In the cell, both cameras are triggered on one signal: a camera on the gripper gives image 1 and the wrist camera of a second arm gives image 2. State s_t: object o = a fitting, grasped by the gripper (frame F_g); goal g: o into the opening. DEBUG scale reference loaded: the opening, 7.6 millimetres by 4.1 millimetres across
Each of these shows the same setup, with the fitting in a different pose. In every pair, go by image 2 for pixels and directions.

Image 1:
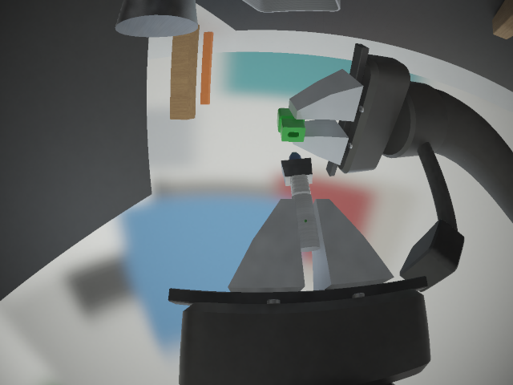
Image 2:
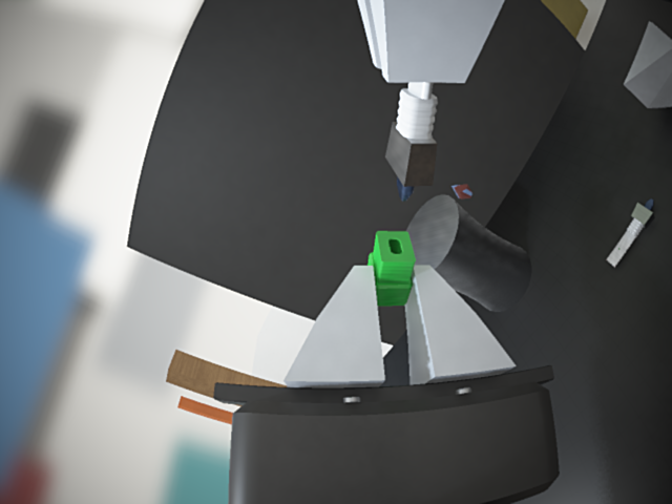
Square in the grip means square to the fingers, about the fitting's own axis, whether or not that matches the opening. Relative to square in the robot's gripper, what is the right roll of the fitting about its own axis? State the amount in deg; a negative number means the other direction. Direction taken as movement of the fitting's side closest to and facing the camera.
9

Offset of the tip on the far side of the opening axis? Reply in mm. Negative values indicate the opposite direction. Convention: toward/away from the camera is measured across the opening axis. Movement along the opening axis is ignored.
1.8

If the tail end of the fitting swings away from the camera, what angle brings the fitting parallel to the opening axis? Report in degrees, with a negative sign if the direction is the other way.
0

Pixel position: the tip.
[402, 198]

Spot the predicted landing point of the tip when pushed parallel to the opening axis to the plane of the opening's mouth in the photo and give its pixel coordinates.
[394, 242]

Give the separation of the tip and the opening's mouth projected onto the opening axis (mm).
19.0 mm

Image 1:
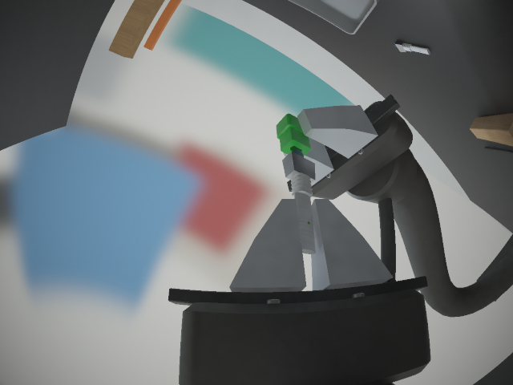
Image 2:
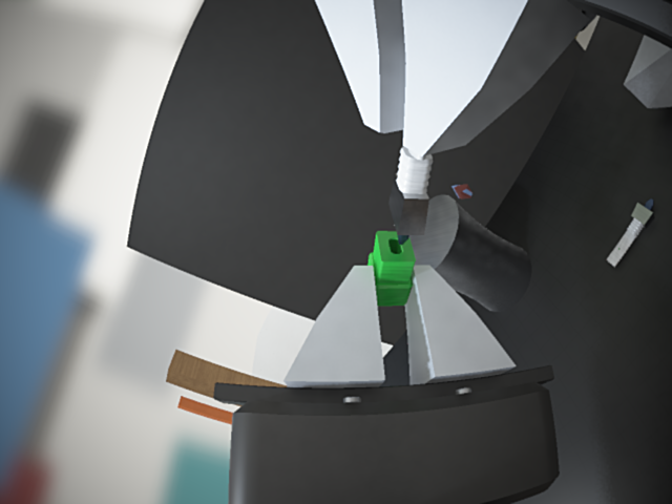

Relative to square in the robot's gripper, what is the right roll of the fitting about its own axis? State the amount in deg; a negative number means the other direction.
-31

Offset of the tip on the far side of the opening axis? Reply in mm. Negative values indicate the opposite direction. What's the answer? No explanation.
1.3

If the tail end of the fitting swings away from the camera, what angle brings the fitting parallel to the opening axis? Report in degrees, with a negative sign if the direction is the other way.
-2

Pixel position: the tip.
[400, 241]

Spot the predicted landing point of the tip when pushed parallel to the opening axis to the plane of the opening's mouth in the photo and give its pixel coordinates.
[400, 244]

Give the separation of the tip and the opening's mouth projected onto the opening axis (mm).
1.2 mm

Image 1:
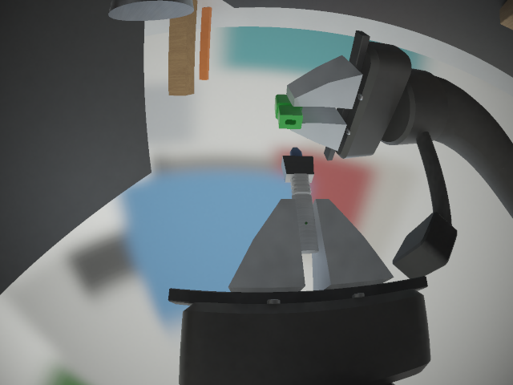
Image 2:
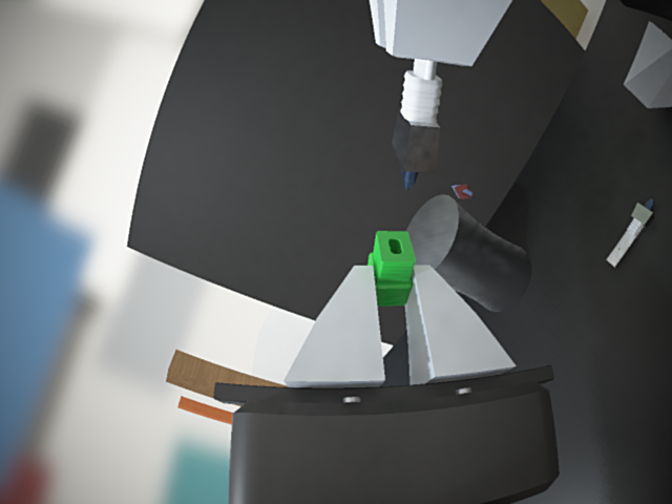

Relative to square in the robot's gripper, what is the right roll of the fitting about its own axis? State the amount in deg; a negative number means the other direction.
0

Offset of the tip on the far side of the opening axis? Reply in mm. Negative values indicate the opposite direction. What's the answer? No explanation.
0.0

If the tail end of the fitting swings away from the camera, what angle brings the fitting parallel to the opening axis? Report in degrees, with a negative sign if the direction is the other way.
0

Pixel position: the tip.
[406, 186]

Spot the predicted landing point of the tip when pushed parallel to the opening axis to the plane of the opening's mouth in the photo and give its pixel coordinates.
[395, 245]

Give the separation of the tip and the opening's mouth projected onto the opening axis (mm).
24.6 mm

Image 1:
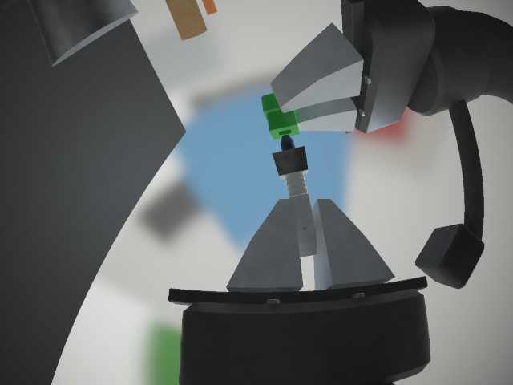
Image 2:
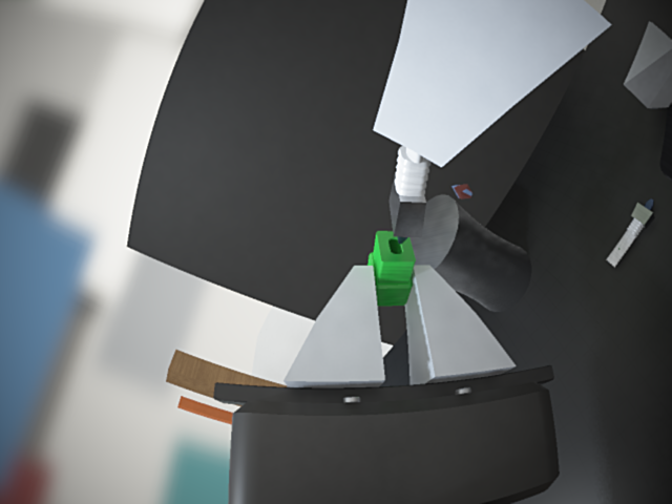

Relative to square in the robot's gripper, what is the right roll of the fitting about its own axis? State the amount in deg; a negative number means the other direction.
13

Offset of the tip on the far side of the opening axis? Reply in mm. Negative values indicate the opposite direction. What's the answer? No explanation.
0.4

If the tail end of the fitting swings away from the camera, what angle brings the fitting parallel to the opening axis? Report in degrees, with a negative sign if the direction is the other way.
3

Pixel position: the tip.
[400, 240]

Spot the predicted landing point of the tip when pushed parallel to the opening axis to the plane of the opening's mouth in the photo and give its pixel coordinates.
[399, 245]

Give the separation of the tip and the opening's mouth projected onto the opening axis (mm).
2.5 mm

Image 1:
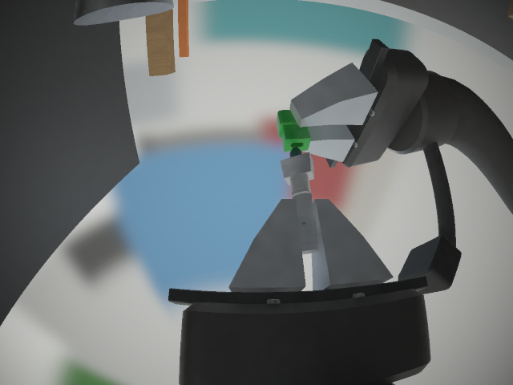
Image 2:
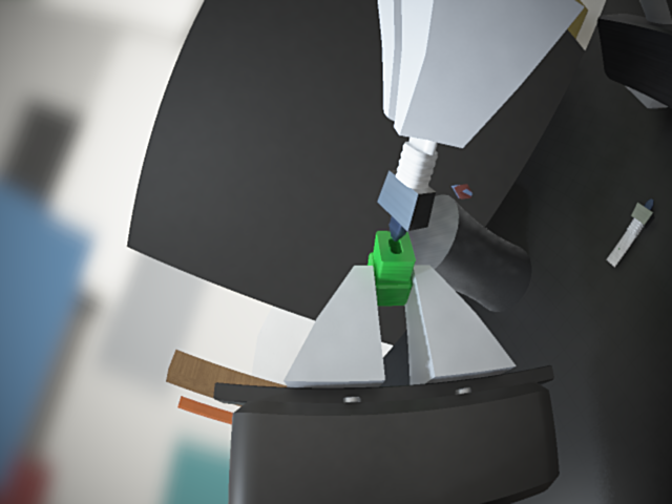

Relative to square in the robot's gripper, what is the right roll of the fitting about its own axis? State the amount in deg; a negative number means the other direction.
25

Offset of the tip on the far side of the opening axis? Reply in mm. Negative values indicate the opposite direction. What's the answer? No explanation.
1.5

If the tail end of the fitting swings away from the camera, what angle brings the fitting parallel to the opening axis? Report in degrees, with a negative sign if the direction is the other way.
-7

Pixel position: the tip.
[394, 238]

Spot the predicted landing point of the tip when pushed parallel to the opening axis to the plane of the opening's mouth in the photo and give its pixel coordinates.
[393, 242]

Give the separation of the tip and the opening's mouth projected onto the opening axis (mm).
2.0 mm
